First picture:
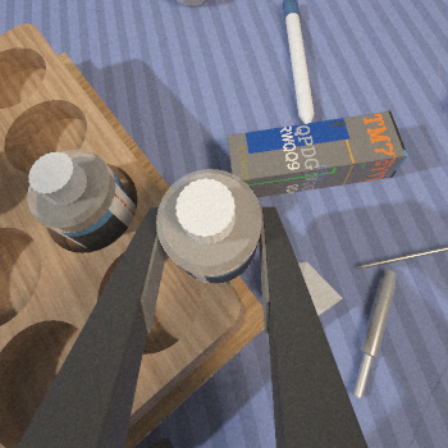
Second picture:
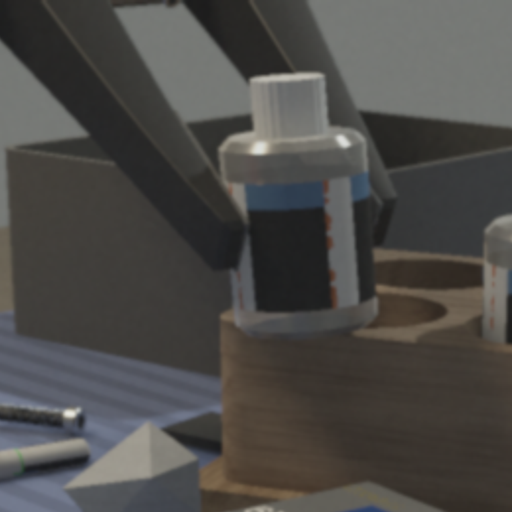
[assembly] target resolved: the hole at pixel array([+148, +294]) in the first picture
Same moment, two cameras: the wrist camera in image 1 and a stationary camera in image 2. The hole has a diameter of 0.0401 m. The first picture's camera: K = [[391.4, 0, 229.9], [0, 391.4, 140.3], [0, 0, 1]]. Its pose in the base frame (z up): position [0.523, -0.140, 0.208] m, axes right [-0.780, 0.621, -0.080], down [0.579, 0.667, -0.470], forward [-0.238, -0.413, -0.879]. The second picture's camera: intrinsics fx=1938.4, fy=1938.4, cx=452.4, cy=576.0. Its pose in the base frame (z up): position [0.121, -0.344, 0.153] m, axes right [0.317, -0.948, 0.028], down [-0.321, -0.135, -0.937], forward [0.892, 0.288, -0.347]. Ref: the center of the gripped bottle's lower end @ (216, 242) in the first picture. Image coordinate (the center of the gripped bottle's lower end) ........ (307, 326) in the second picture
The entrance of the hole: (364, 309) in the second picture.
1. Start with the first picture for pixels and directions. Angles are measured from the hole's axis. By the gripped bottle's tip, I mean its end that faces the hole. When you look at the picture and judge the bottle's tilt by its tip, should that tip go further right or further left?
The tip should go further right.
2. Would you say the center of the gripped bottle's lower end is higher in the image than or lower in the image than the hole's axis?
higher
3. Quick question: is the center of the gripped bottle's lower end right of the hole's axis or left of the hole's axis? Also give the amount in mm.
25.8 mm right
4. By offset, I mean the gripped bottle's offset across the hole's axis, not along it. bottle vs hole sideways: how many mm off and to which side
25.8 mm, right
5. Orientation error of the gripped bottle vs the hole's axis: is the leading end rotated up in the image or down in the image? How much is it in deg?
4 degrees up
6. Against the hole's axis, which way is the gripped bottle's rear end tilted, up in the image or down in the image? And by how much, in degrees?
4 degrees down
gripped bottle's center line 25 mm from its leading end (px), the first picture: (212, 228)
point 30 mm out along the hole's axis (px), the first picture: (123, 282)
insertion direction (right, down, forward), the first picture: [0.08, 0.47, 0.88]
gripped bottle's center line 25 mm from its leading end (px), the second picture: (298, 213)
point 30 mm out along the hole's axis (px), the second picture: (365, 181)
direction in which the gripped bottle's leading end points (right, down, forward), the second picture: [0.06, 0.94, 0.32]
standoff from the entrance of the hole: 2.4 mm
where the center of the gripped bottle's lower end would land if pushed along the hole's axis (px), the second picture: (307, 336)
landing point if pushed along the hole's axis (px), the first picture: (217, 243)
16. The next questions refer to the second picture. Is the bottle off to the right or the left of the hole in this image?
The left
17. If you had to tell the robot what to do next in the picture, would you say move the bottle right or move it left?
I'd say move it right.
